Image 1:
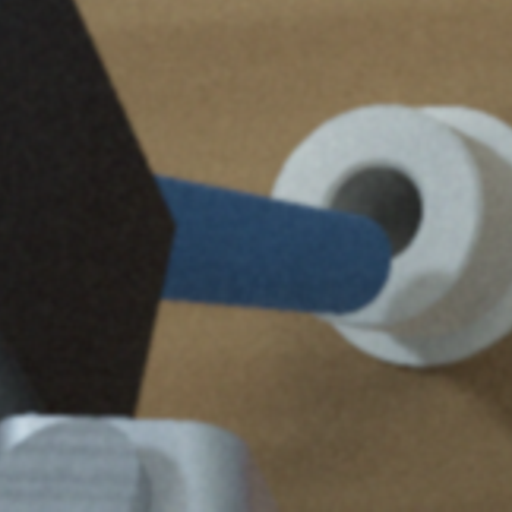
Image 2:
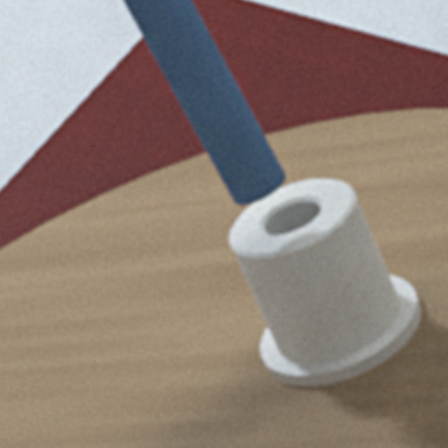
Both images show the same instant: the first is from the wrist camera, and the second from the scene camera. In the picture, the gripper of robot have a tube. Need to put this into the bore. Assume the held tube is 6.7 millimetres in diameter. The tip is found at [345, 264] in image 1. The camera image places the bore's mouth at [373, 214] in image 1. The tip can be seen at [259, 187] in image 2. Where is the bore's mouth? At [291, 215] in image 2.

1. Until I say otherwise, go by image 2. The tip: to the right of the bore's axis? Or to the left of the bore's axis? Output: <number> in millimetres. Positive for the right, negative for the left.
-2.0
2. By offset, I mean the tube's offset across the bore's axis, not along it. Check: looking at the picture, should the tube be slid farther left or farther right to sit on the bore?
Farther right
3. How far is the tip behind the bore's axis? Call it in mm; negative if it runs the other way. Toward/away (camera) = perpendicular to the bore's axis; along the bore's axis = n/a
-3.4
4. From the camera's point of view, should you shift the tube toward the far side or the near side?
The far side
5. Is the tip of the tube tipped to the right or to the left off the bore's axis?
Right
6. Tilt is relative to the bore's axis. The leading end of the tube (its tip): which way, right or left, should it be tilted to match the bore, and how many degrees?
Left, 5°
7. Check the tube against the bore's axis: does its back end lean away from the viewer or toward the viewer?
Away
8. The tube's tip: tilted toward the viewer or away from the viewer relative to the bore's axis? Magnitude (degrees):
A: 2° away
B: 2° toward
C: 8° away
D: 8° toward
B
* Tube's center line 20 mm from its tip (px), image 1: [213, 245]
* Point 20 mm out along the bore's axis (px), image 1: [281, 184]
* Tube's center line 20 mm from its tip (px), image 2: [179, 41]
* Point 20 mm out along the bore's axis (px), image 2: [227, 69]
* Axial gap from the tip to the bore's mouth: 6.5 mm
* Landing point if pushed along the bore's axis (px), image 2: [280, 234]
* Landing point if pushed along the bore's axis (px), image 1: [373, 271]
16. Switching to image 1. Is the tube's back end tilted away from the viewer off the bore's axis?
Yes
